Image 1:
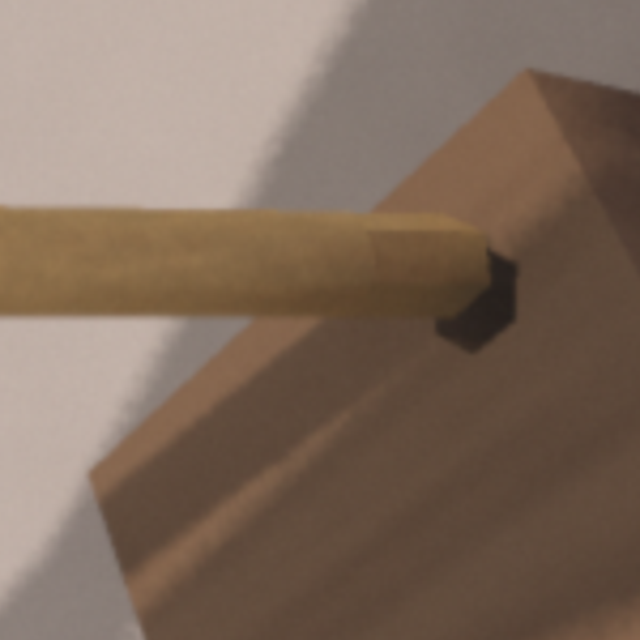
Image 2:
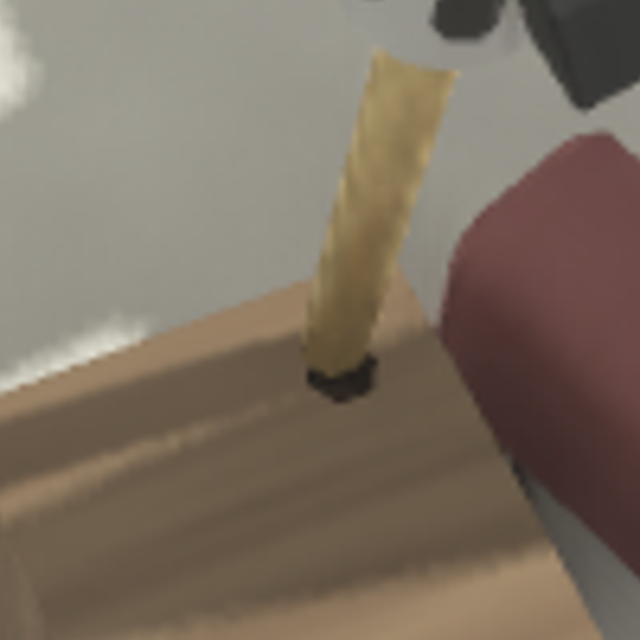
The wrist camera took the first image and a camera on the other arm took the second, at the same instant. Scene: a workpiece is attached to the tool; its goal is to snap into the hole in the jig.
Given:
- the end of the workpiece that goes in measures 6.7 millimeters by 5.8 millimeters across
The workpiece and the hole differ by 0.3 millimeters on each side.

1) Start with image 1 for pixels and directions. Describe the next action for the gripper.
Swing the workpiece's rear end 8° up in the image and 7° away from the camera, pivoting on its tip. Move the workpiece 1.8 mm down in the image and 1.8 mm towards the camera. Then guide it straight in.
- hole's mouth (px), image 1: [475, 298]
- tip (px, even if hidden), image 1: [452, 265]
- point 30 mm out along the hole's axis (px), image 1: [64, 218]
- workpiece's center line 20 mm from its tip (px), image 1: [204, 263]
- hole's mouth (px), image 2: [342, 371]
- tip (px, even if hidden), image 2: [332, 346]
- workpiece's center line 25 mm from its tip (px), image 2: [360, 250]
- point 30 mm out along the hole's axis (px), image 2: [357, 201]
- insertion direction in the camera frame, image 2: [0.03, 0.47, 0.88]
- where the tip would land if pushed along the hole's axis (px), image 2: [332, 350]
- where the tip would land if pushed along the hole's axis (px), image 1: [461, 266]
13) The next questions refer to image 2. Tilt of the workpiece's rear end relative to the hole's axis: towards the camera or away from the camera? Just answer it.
towards
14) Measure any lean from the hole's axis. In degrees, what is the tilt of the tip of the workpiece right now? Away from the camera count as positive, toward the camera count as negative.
+10°
